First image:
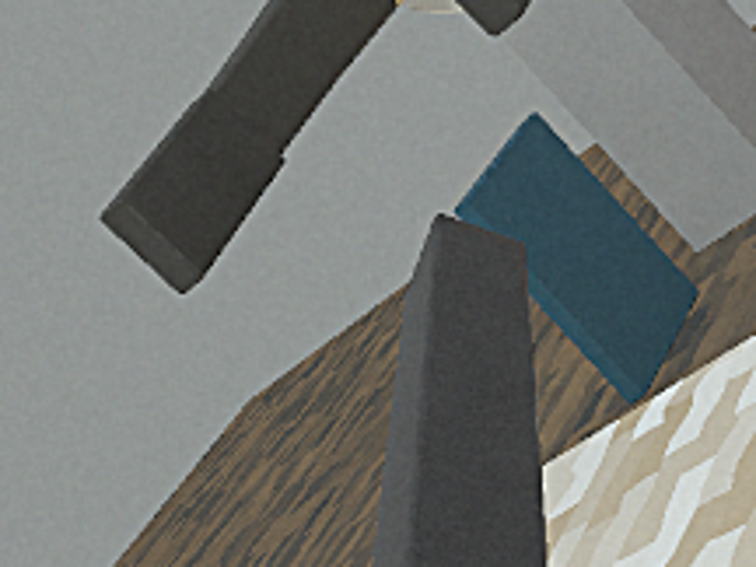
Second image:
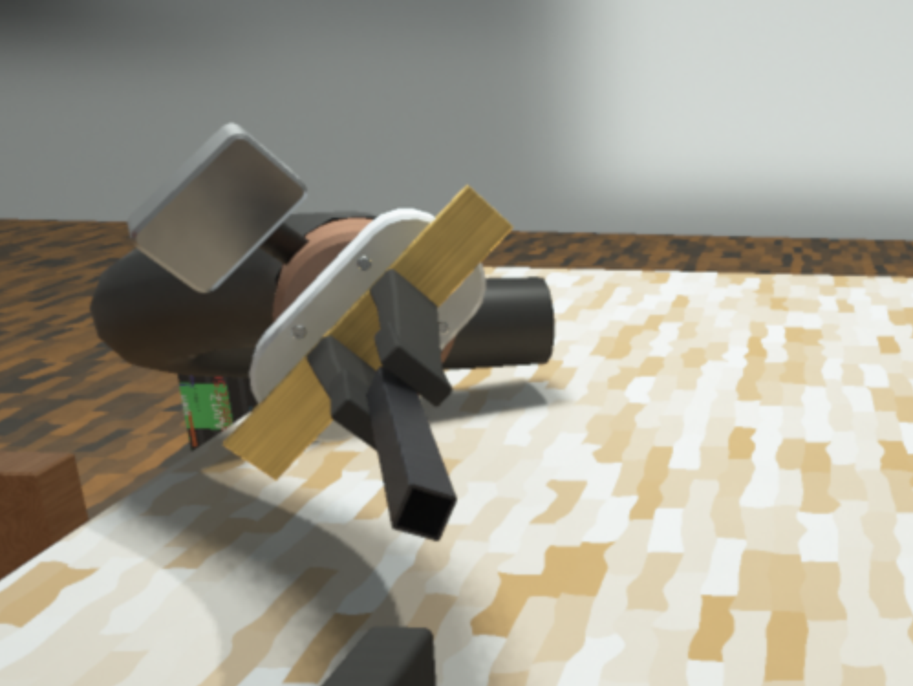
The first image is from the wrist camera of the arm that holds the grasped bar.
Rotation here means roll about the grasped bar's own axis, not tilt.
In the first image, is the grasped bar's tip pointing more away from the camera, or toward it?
Away

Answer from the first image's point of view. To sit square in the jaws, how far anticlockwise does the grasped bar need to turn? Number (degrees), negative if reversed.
19

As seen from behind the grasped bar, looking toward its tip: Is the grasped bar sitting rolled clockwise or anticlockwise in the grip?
Clockwise
